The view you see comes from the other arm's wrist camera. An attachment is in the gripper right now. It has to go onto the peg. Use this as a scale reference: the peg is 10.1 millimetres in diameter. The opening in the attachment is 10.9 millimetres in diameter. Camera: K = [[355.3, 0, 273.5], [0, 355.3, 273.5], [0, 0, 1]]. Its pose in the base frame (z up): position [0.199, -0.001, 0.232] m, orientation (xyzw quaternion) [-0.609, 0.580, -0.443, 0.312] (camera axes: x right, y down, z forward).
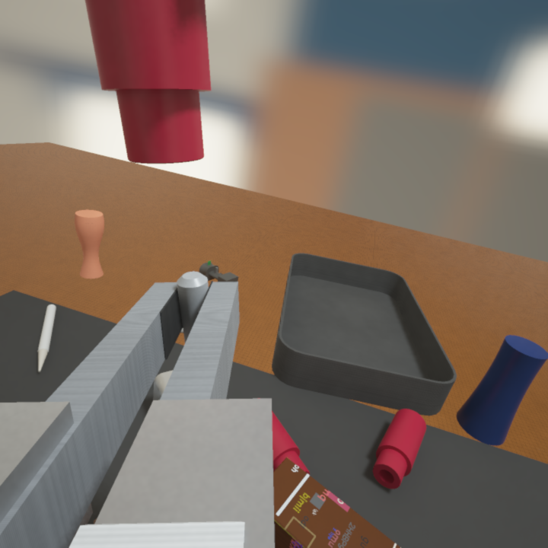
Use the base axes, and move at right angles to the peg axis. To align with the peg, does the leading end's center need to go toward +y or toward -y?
-y

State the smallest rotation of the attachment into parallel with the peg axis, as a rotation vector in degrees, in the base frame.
[0, 0, 0]

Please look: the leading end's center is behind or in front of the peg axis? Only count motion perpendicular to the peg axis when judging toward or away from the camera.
in front

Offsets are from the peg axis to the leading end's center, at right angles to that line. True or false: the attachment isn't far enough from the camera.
True

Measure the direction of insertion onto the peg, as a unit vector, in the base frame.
[0.00, -0.18, -0.98]

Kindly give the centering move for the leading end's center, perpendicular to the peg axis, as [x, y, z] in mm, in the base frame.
[5.1, -2.0, 0.4]

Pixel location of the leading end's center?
(167, 158)

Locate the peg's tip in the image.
(191, 275)

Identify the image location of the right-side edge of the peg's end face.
(200, 274)

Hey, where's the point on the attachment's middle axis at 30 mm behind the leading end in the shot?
(150, 25)

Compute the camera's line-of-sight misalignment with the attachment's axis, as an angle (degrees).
83 deg

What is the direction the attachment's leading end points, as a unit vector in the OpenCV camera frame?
[0.00, 0.90, 0.43]

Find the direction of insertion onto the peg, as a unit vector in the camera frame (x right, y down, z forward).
[0.00, 0.90, 0.43]

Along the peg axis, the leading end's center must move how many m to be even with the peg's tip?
0.0378 m

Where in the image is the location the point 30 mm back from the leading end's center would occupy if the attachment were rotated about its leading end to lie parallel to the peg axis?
(150, 25)

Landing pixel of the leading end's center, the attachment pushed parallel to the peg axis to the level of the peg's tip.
(182, 282)
